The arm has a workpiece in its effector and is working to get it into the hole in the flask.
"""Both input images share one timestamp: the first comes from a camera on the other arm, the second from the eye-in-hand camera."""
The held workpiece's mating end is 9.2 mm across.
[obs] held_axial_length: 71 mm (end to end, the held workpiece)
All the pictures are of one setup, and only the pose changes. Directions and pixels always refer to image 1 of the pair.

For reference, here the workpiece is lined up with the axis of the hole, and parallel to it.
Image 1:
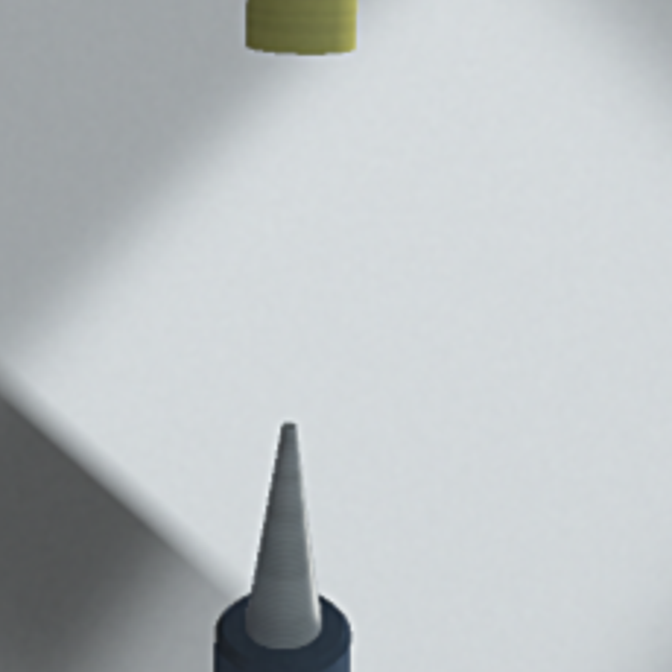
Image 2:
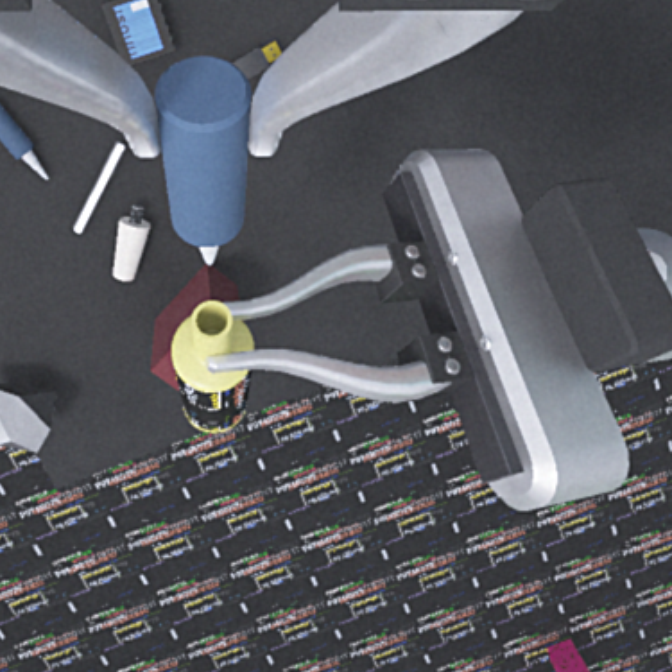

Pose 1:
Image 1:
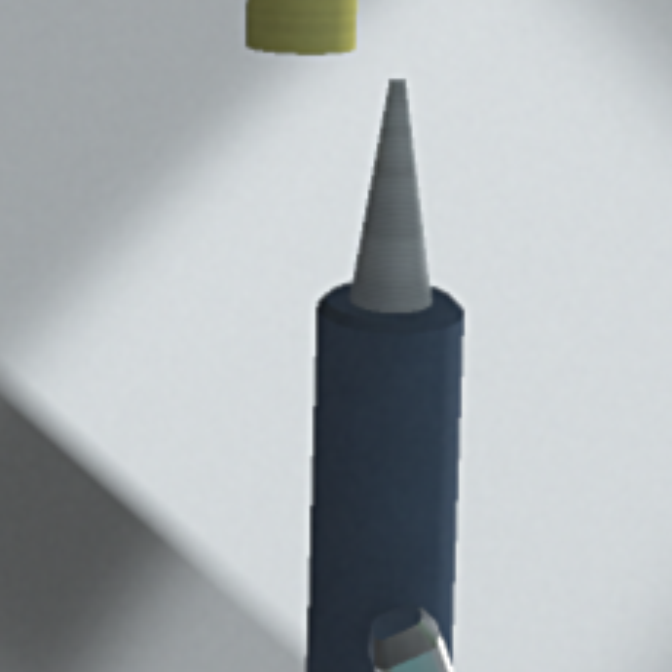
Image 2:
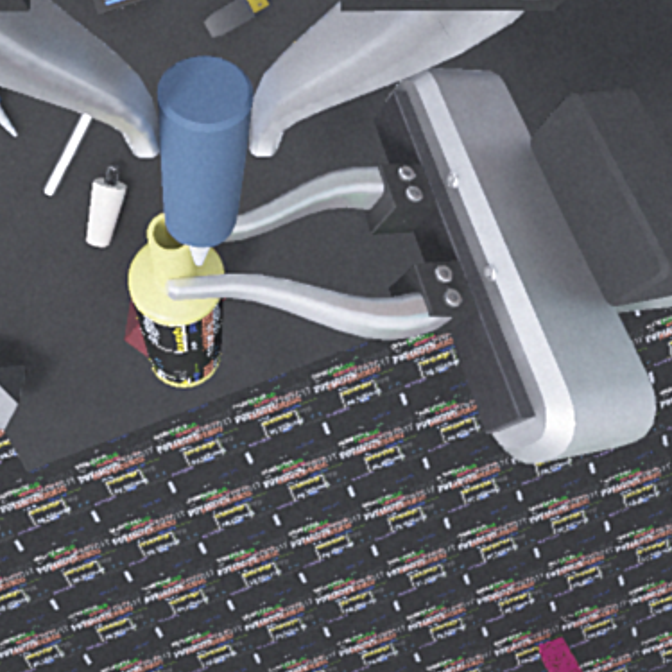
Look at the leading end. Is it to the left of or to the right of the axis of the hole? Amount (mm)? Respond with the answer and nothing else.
11.1 mm right
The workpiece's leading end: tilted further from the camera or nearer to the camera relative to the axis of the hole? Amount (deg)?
1.9° further

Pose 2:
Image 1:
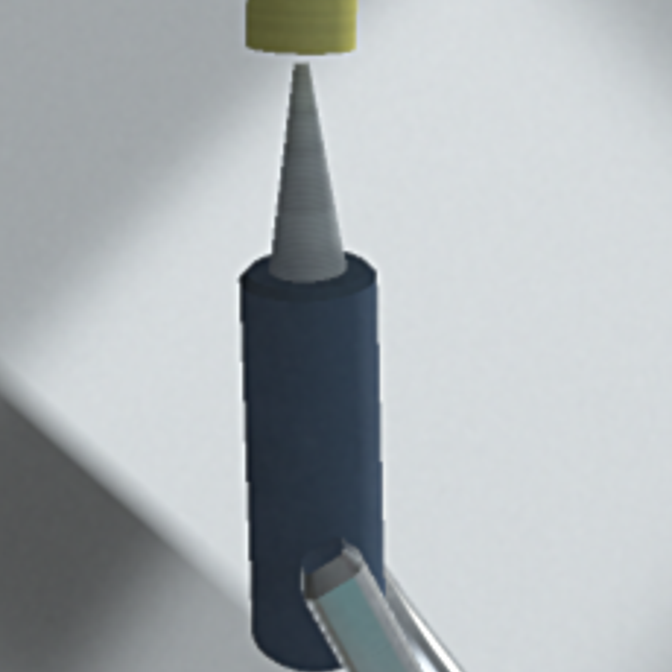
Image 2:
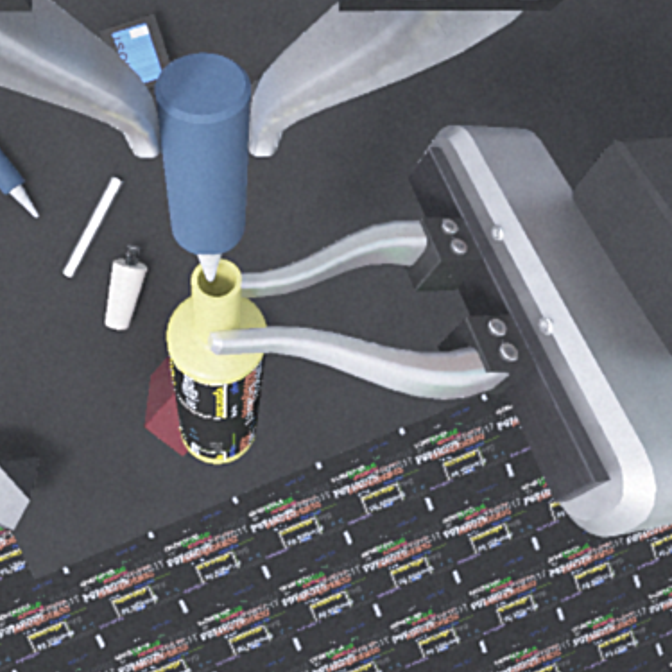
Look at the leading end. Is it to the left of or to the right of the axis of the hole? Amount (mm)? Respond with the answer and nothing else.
0.2 mm right
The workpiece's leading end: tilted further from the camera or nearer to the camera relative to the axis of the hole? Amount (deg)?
0.8° nearer
